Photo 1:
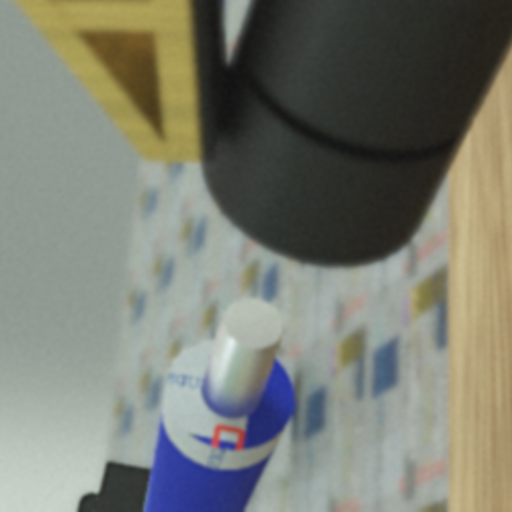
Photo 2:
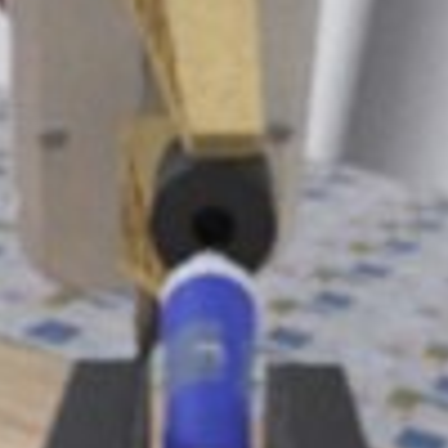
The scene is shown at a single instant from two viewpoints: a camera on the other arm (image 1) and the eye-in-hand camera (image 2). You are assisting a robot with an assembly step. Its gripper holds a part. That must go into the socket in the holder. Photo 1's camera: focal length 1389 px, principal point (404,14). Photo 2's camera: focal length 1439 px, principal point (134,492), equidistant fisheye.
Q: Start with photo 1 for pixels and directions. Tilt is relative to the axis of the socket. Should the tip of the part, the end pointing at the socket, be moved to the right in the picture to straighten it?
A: Yes
